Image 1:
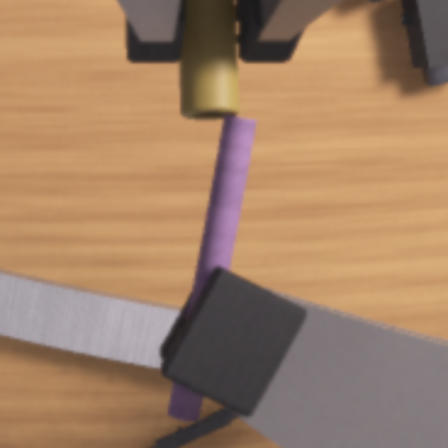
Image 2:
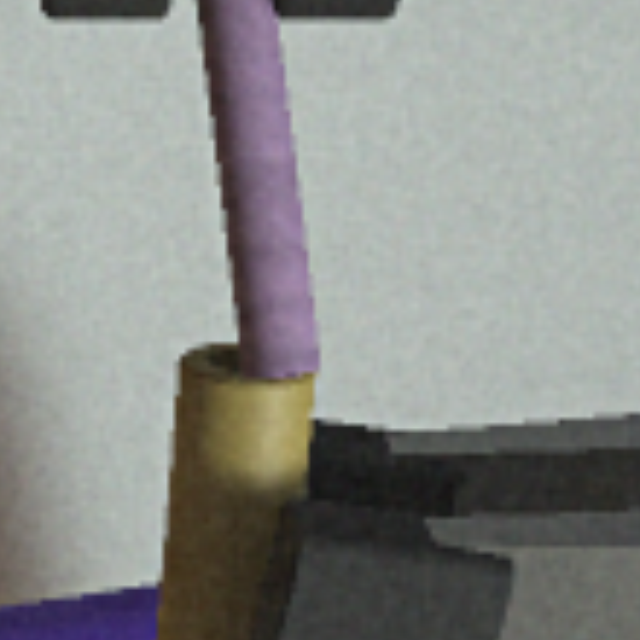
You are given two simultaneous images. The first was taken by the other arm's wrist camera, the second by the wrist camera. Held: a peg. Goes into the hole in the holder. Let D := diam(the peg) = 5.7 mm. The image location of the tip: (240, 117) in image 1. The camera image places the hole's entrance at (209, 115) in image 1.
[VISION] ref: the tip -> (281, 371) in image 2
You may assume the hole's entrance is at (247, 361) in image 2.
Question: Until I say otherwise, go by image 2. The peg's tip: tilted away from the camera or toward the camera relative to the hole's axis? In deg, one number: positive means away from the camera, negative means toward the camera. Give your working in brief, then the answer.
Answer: If it were straight, the peg would be seen about 73° from end-on
It's seen about 82° from end-on
Its rear end leans 82 - 73 = 9° away from the camera, so its tip points toward the camera
Answer: -9

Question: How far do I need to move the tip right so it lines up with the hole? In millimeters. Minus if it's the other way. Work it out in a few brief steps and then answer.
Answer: Tip at (281, 371), hole at (247, 361)
Gap along the axis ≈ 0.9 mm
Pushed straight in, it lands at (280, 382)
Its miss has a component of 34.8 px right
Scale that way ≈ 13.7 px/mm
Offset = 34.8 / 13.7 = 2.5 mm
Answer: -2.5

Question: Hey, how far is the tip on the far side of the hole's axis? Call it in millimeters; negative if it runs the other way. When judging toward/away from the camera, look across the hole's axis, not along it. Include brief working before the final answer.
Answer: Image 2: tip at (281, 371), hole at (247, 361)
Image 1: tip at (240, 117), hole at (209, 115)
Let g be the gap along the axis, d the offset away from image 2's camera, and s the offset to the right in image 2
s ≈ 2.5 mm
In image 2 it looks -0.6 mm out along the axis: 0.96 g + 0.29 d = -0.6
In image 1 it looks 5.2 mm across the axis (right is positive): -0.98 d + 0.22 s = 5.2
Solving: g = 0.8 mm, d = -4.7 mm
Answer: -4.7

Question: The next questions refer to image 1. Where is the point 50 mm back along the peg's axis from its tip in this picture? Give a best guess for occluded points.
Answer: (186, 397)

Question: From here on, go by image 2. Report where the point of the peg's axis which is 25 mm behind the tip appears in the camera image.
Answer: (239, 27)

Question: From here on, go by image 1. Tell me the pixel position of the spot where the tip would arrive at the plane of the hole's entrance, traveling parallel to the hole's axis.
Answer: (240, 112)

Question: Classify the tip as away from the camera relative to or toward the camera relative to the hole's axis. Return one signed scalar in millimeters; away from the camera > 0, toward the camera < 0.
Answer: -1.4
